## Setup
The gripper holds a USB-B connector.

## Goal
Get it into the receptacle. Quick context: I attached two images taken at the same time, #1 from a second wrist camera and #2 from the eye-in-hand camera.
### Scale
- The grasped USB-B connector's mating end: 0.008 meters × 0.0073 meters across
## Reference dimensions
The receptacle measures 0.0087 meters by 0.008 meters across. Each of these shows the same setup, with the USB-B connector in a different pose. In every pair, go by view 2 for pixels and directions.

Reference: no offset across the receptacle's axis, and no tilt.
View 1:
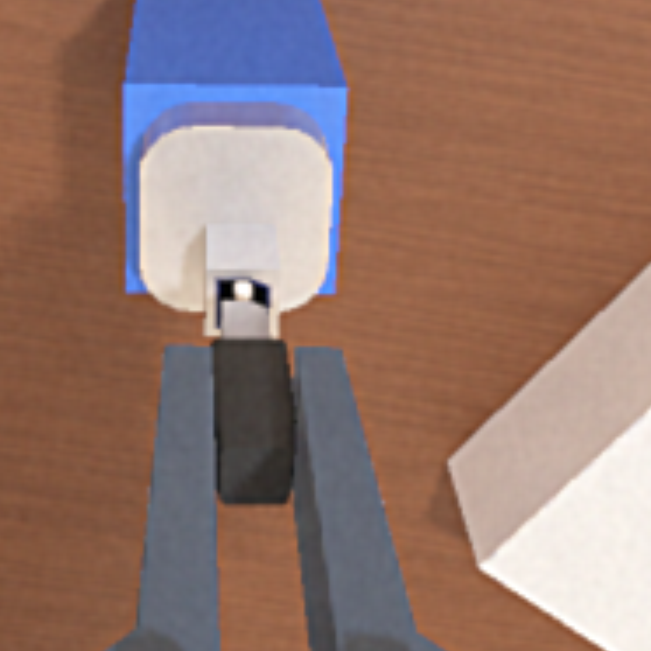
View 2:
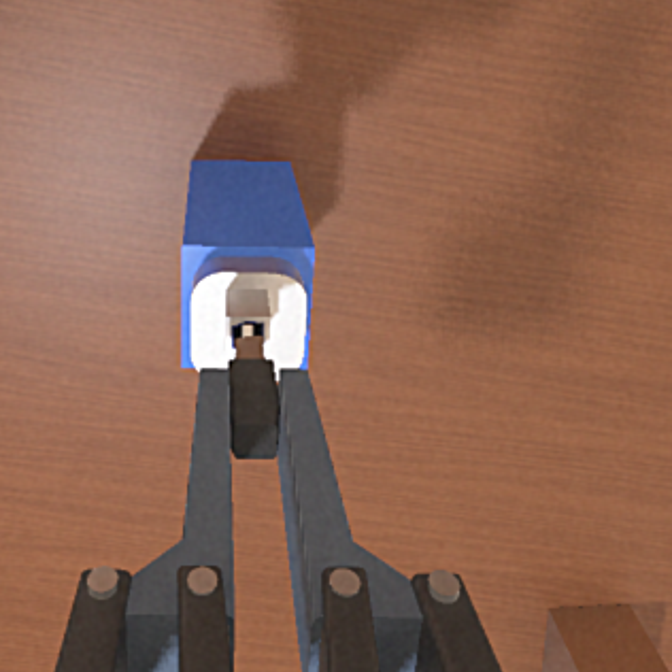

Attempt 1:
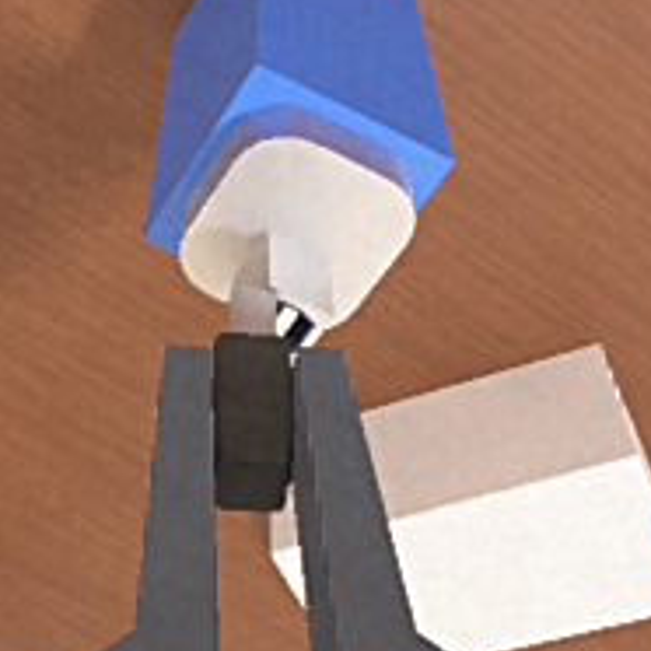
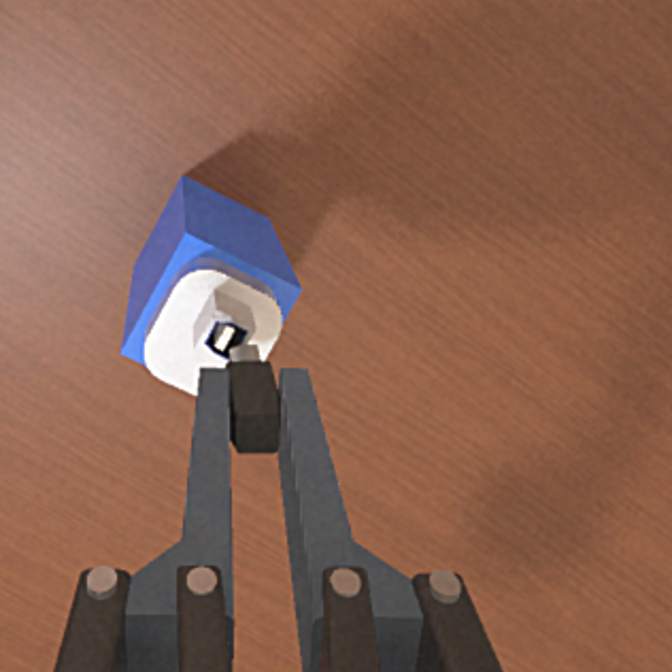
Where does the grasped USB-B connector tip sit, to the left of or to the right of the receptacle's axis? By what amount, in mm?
4 mm right
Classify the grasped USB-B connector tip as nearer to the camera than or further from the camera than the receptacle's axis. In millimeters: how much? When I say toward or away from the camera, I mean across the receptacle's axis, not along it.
6 mm further
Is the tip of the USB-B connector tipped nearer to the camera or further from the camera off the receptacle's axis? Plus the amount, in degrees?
0°
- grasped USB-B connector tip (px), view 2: (243, 358)

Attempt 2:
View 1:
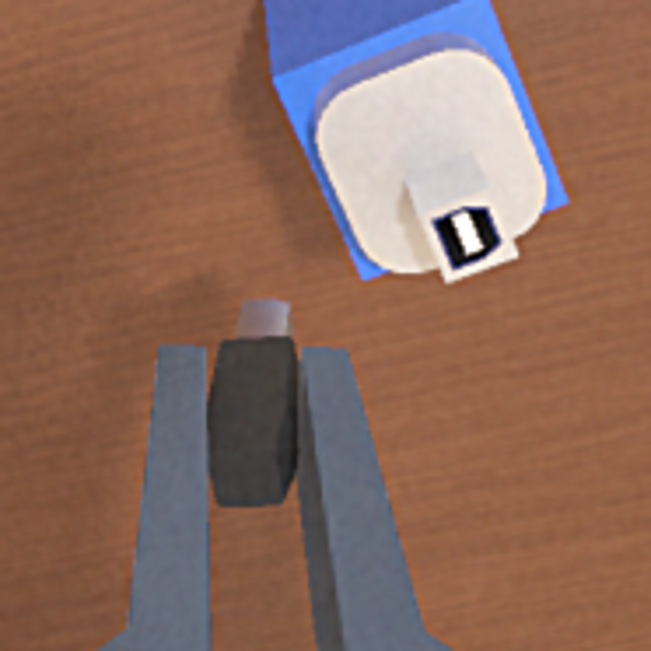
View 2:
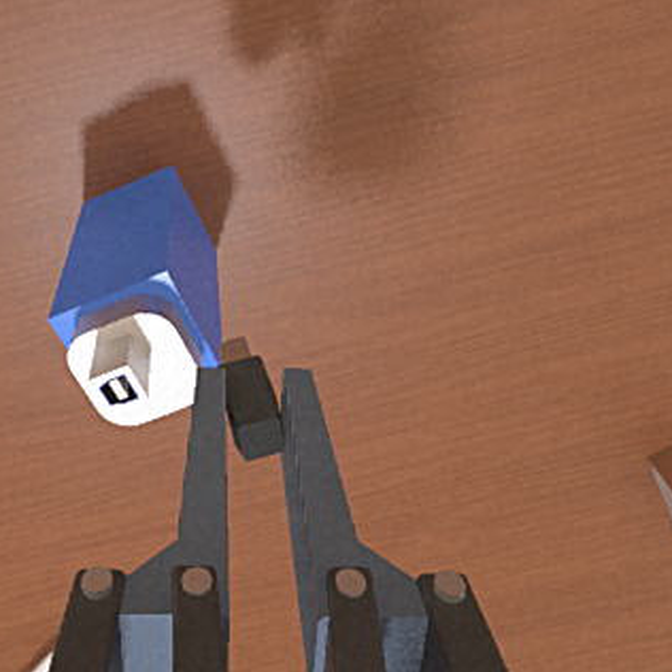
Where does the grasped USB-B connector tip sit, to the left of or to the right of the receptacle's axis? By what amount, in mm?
30 mm right
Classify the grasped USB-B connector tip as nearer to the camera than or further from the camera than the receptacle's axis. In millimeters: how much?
15 mm nearer
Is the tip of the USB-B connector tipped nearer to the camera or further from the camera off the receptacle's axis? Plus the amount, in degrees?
7° further
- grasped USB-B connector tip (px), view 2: (233, 351)

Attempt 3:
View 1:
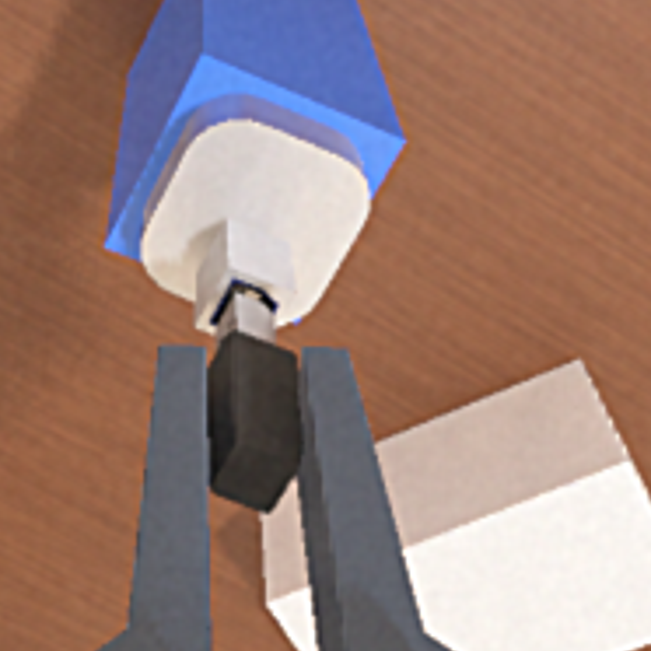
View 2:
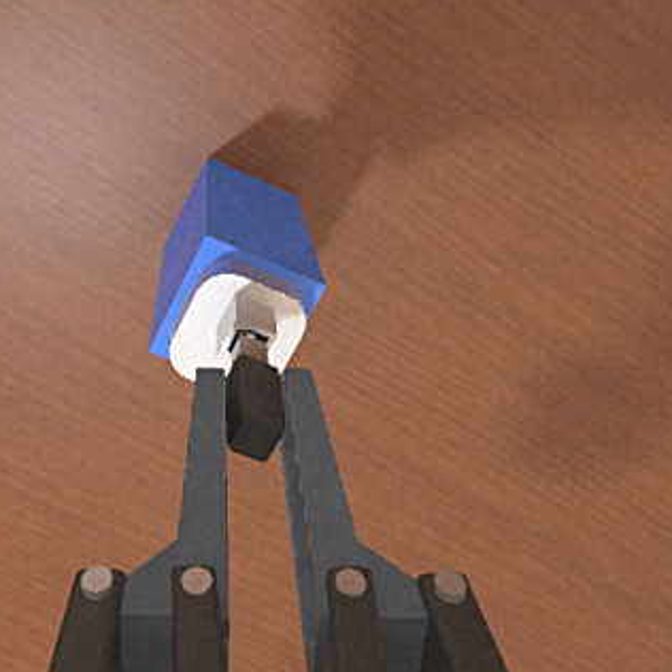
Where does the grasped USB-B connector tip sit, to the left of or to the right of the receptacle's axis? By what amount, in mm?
0 mm
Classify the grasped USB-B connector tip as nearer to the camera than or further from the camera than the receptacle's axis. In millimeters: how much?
0 mm
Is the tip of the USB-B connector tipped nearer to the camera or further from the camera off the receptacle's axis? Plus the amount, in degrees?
0°
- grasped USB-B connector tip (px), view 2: (247, 350)

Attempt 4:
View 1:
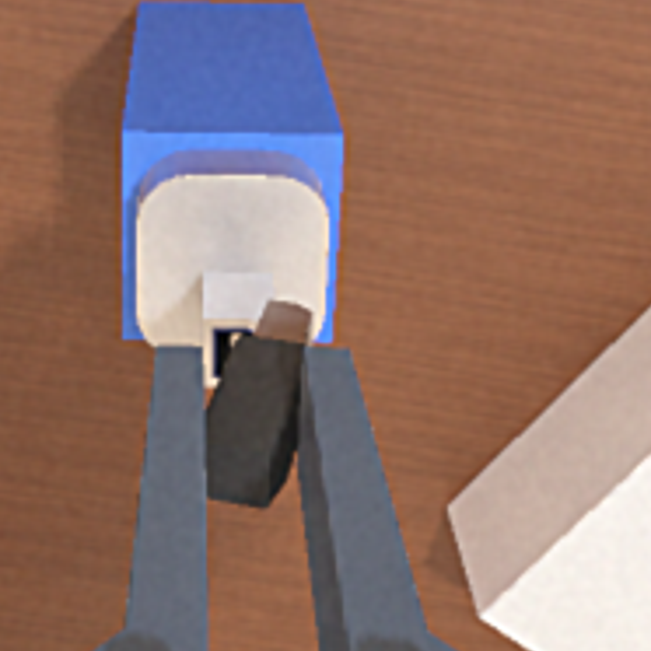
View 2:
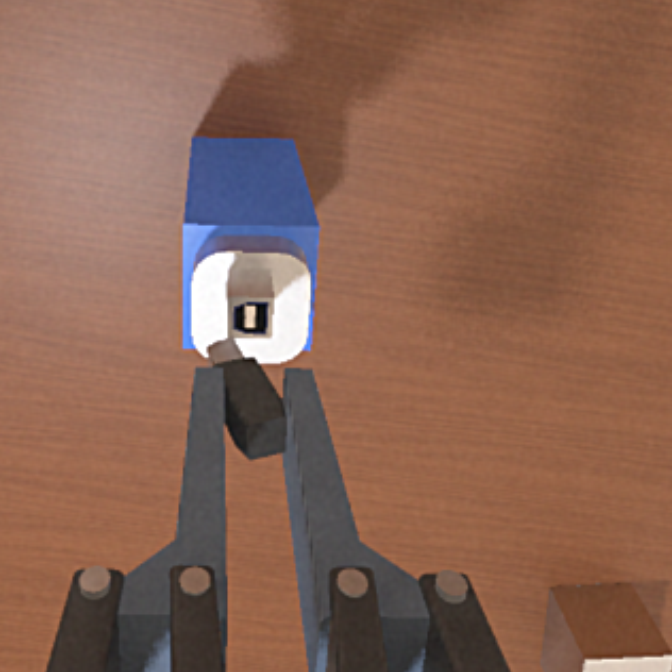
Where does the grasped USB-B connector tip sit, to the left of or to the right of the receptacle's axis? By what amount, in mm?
8 mm left
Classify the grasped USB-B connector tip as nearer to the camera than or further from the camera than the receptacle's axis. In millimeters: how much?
8 mm further
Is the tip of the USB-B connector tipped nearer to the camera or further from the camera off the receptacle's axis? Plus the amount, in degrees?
2° further
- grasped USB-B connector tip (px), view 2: (220, 352)

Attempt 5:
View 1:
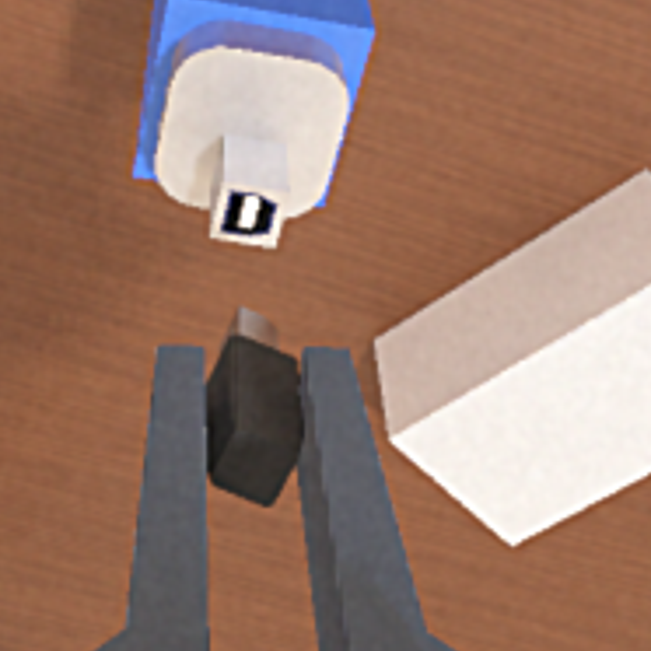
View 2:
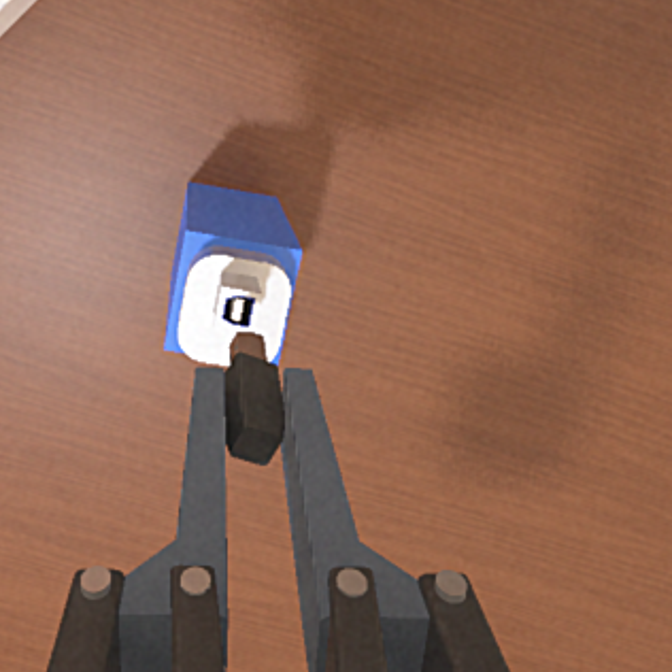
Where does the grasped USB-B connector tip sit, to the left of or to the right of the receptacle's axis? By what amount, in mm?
1 mm right
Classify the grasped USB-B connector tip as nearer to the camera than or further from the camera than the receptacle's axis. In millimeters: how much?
2 mm nearer
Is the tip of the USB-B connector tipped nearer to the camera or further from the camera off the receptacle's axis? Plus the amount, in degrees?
14° nearer
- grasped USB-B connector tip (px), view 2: (245, 342)
